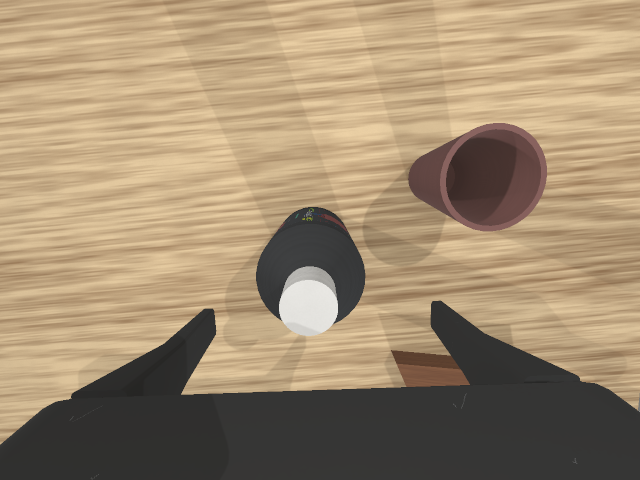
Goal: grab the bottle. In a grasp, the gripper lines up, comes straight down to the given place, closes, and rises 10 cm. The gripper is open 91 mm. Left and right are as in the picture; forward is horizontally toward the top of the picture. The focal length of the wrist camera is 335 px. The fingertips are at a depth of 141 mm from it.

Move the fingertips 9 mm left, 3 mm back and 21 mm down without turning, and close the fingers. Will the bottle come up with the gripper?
Yes.

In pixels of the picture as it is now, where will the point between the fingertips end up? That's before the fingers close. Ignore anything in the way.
[304, 305]

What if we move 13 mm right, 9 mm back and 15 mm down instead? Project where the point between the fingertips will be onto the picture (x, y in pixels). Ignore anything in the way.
[349, 321]

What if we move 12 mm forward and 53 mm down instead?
[321, 258]
